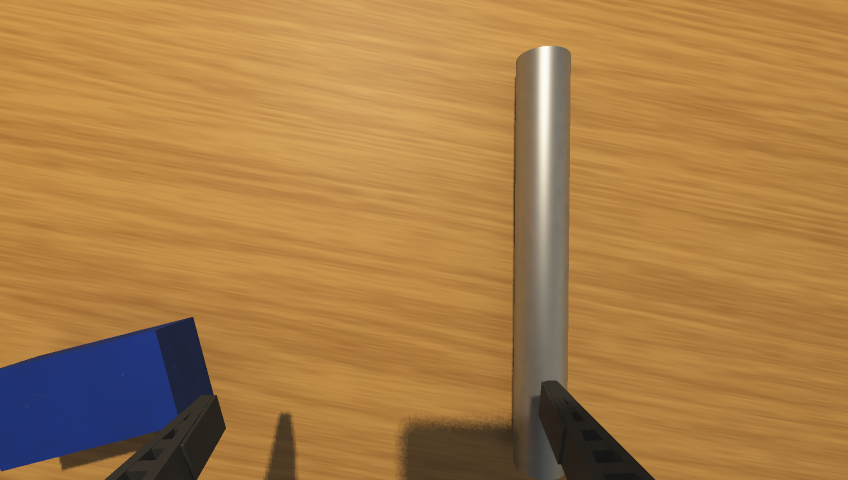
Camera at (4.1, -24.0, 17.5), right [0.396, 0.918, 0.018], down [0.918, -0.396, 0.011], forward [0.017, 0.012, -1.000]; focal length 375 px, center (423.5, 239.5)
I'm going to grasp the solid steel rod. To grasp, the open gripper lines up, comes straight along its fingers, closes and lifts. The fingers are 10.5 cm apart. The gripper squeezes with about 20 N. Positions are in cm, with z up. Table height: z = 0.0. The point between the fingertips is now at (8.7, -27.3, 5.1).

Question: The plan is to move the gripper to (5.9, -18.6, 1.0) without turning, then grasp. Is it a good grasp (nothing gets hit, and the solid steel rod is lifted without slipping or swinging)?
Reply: Yes.

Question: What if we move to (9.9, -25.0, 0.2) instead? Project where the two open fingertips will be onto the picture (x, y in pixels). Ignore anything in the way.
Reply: (334, 365) and (560, 356)

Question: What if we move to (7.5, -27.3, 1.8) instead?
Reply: (251, 348) and (502, 338)

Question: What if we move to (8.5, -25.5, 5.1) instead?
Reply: (269, 382) and (585, 369)

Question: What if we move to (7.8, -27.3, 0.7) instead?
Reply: (265, 345) and (499, 336)
